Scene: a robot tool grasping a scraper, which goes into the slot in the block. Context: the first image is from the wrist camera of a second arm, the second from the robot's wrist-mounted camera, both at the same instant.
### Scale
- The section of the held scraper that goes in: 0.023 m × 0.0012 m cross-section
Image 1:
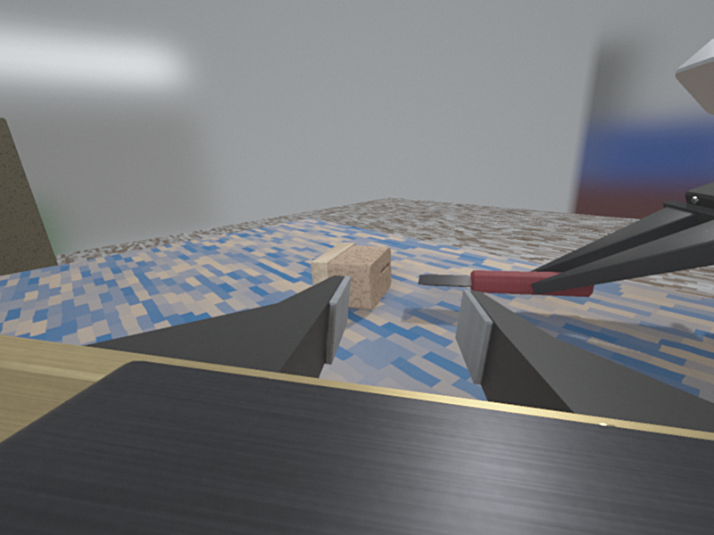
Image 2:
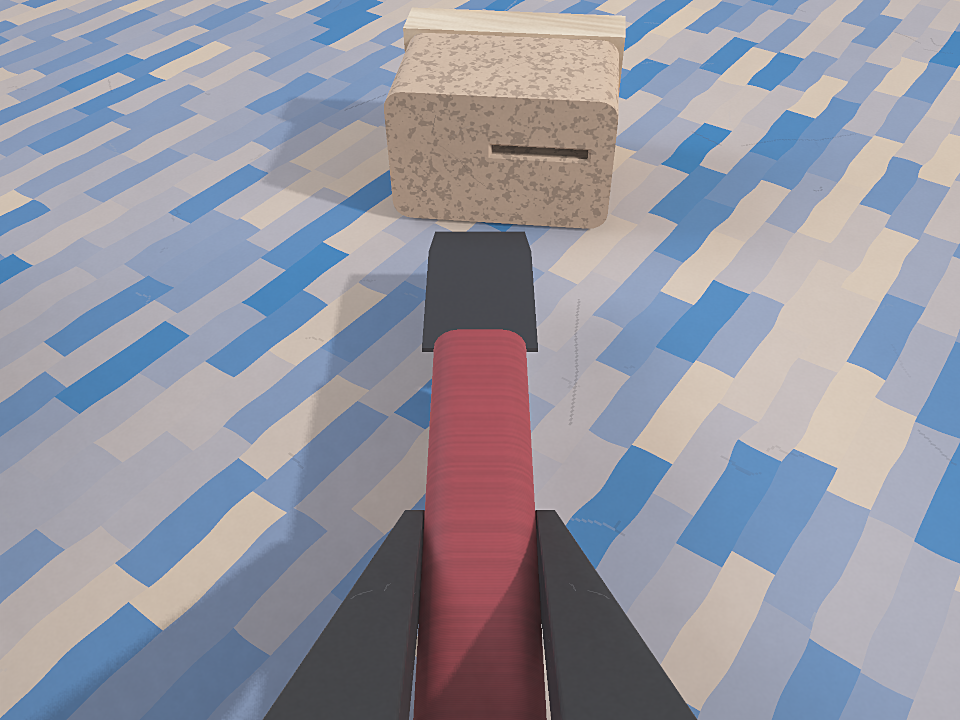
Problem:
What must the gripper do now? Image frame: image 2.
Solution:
Tilt the scraper's back end 6.9° left, pivoting on its tip. Move the scraper 10.9 mm right and 4.3 mm towards the camera. Then slide it straight in.
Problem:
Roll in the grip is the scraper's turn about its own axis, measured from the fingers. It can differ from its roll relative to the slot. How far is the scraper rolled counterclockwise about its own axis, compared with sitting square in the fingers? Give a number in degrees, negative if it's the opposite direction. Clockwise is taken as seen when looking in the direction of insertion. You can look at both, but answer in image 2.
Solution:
0.0
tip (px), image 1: (418, 279)
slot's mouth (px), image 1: (385, 268)
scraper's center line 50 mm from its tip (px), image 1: (485, 281)
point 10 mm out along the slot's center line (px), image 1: (396, 269)
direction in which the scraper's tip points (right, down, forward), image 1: [-0.97, -0.03, 0.23]
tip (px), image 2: (479, 232)
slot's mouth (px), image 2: (539, 153)
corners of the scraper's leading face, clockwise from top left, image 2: (436, 231), (523, 231), (523, 233), (436, 233)
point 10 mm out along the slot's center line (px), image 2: (536, 175)
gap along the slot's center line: 30.9 mm
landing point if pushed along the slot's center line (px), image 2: (494, 160)
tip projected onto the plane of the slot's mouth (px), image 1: (381, 276)
